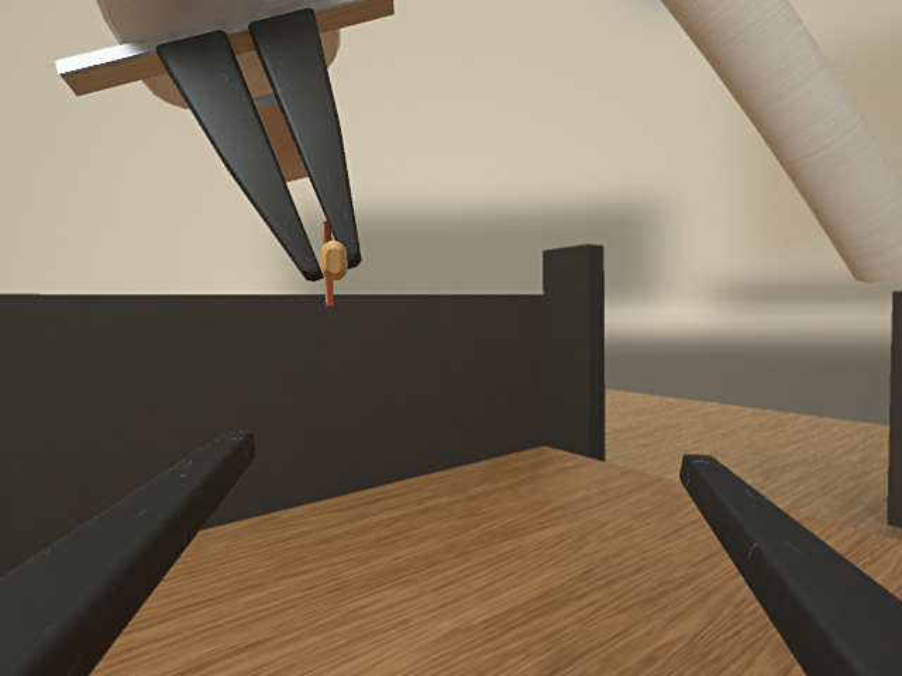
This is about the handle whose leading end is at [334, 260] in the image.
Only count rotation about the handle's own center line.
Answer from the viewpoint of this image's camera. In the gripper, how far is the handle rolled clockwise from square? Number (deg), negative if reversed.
19
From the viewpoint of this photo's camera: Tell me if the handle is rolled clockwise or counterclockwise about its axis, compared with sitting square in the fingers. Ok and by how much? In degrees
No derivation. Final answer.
19° clockwise
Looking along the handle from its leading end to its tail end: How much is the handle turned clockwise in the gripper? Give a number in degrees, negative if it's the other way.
19
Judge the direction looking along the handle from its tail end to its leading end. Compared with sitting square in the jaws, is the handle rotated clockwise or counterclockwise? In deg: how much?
19° counterclockwise
